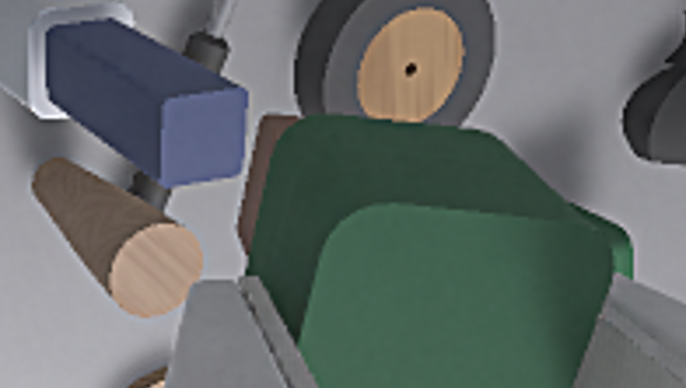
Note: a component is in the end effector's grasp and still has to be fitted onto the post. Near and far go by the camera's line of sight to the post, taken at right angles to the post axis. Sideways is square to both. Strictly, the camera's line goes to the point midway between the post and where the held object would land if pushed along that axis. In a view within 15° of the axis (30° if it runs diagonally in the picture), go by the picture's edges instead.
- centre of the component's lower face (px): [311, 181]
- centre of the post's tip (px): [204, 138]
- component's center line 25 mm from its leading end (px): [346, 242]
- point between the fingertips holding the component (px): [393, 331]
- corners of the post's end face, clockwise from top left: [163, 99], [249, 86], [242, 175], [159, 189]
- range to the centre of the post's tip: 23.0 cm
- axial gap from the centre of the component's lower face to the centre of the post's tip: 27.1 mm
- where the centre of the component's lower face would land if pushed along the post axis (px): [228, 131]
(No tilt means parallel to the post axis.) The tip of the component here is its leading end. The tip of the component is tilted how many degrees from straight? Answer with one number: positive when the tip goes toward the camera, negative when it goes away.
-18°
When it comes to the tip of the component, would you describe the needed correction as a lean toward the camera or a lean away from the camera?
Toward
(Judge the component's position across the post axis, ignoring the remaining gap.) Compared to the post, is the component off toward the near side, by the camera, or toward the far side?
Toward the far side, 3.5 mm.
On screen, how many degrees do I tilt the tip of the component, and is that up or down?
11°, down
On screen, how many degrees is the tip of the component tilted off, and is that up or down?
11°, up
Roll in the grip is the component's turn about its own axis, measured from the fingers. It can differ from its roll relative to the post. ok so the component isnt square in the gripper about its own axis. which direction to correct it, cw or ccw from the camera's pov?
ccw
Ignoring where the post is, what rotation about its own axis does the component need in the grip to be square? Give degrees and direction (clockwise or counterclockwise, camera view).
8° counterclockwise
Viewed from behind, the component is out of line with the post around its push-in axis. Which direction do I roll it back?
Counterclockwise
